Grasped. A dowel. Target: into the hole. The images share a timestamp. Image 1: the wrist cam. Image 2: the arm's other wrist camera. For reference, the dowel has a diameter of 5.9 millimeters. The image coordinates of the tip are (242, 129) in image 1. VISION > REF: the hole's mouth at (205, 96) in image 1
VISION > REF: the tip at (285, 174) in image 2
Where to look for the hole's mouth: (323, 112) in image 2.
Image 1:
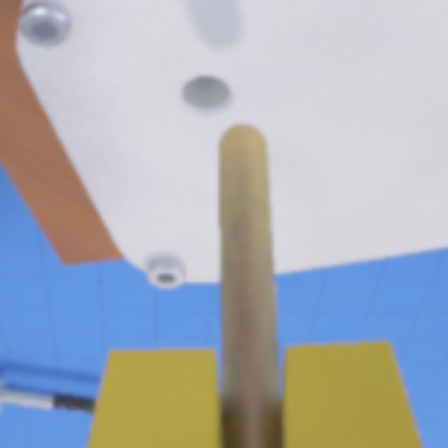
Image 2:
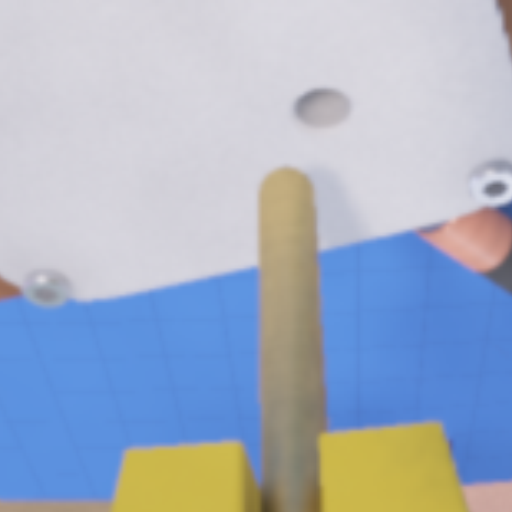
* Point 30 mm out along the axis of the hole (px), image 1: (206, 302)
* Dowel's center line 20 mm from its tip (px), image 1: (247, 270)
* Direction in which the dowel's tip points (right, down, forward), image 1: [-0.02, -0.68, 0.73]
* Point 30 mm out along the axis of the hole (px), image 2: (339, 349)
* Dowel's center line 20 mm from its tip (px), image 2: (291, 334)
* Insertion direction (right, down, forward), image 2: [-0.02, -0.68, 0.73]
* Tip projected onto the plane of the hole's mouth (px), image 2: (284, 126)
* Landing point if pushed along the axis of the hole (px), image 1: (240, 87)
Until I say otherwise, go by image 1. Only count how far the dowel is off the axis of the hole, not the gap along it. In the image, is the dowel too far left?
No
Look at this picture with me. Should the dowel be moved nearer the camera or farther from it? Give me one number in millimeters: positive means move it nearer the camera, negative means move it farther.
-1.5 mm
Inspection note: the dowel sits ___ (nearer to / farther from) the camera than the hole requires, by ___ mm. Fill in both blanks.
Nearer to, 1.5 mm
